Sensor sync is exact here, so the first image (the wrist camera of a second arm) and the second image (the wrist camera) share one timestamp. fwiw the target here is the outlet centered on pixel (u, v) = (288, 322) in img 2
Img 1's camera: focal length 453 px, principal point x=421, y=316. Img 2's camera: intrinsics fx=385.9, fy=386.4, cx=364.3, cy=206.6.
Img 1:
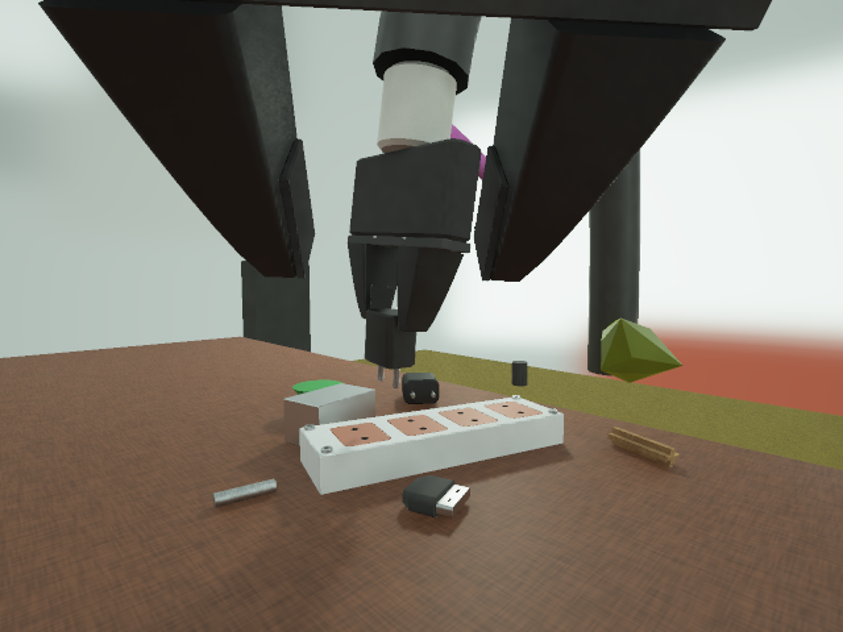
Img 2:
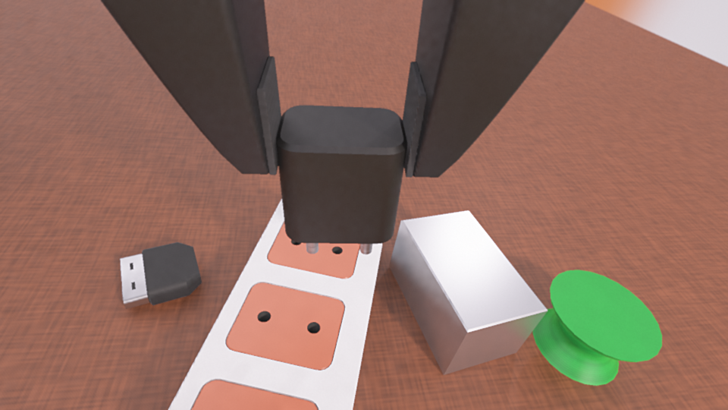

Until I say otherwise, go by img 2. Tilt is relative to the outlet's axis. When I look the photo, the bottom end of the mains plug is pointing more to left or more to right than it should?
right
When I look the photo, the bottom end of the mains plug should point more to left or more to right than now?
left
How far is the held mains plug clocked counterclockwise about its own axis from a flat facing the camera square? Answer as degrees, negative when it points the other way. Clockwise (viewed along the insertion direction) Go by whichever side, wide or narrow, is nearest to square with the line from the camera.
1
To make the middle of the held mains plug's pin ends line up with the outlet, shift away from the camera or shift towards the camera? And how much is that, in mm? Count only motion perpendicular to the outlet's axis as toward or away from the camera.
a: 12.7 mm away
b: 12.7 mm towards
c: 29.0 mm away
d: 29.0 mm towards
b
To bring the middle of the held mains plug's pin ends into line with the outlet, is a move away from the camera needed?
no
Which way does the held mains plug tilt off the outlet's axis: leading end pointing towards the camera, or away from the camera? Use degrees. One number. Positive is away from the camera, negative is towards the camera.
1
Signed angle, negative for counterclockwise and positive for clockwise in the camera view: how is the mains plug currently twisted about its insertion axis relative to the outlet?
-12°
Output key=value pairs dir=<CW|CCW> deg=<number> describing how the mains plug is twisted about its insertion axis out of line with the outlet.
dir=CCW deg=12
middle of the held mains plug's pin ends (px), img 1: x=387, y=384
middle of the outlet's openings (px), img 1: x=416, y=424
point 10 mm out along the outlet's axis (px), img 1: x=416, y=410
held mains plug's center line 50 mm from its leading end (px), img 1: x=391, y=312
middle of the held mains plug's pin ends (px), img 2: x=339, y=250
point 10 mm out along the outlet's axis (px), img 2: x=289, y=306
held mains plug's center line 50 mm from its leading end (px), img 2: x=342, y=126
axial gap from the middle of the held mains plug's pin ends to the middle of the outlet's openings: 26.8 mm
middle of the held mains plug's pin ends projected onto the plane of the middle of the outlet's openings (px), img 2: x=332, y=296
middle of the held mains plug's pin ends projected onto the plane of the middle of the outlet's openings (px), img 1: x=388, y=422
